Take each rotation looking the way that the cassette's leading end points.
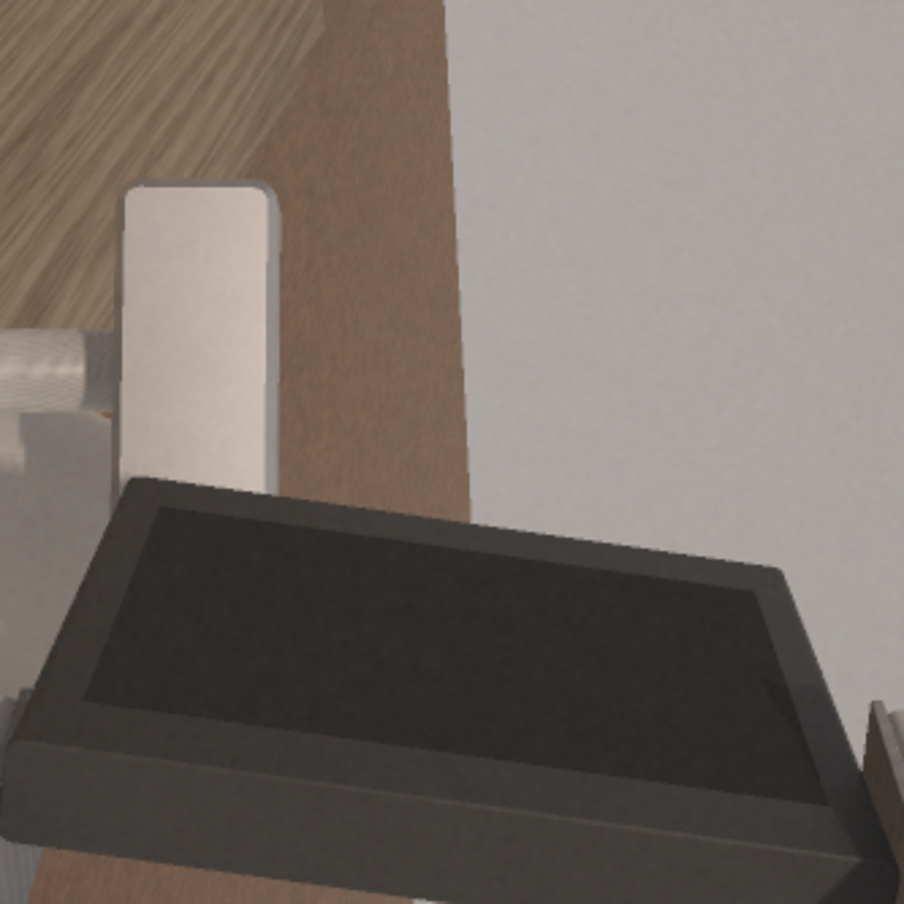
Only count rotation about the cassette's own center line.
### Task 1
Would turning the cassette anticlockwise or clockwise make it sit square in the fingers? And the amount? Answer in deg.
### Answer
8° anticlockwise

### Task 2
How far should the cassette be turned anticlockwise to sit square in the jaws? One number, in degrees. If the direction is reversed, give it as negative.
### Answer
8
